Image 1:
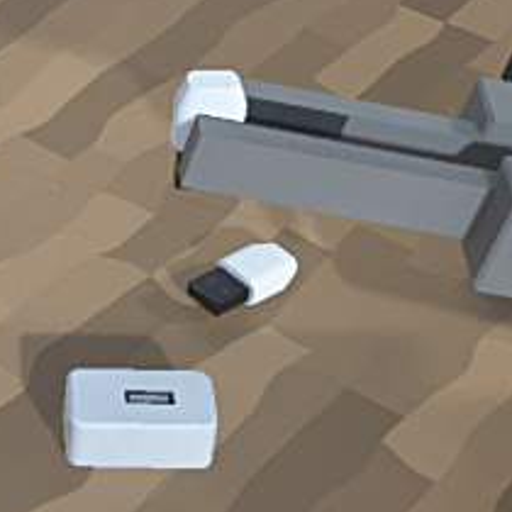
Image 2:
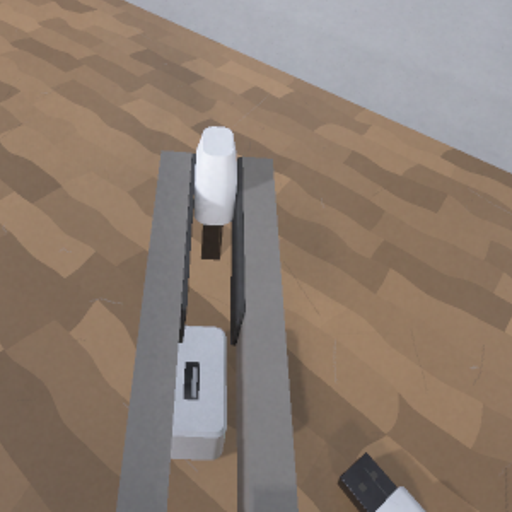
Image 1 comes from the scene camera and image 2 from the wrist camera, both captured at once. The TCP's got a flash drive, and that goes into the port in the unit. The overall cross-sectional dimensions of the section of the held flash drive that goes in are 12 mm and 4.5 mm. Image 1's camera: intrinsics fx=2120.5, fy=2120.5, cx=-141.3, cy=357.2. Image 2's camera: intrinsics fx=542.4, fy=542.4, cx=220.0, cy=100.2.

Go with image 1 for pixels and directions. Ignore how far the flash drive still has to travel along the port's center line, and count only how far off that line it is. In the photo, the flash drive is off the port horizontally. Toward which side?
The right side
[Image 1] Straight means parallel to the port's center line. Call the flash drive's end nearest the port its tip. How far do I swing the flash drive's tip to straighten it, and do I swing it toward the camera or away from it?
2°, toward the camera
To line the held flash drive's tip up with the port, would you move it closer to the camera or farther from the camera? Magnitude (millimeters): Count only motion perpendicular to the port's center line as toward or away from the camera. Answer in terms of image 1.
closer, 1.1 mm
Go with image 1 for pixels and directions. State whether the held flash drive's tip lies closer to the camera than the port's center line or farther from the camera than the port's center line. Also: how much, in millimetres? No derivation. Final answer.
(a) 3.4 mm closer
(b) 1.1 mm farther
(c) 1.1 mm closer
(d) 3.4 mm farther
b
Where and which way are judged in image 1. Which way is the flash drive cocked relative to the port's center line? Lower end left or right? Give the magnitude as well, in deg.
right, 1 degree
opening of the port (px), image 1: (149, 397)
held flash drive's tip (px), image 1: (200, 183)
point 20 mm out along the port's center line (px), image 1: (157, 337)
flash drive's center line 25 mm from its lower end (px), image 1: (211, 95)
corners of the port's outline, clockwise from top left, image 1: (124, 390), (173, 391), (175, 404), (125, 403)
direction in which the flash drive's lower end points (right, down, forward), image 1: [0.02, 0.72, 0.70]
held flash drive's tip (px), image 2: (210, 241)
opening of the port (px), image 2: (191, 380)
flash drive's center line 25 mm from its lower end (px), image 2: (216, 157)
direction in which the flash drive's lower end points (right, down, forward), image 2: [-0.06, 0.86, 0.51]
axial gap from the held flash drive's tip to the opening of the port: 66.4 mm
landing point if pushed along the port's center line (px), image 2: (191, 396)
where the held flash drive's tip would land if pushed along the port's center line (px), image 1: (170, 397)
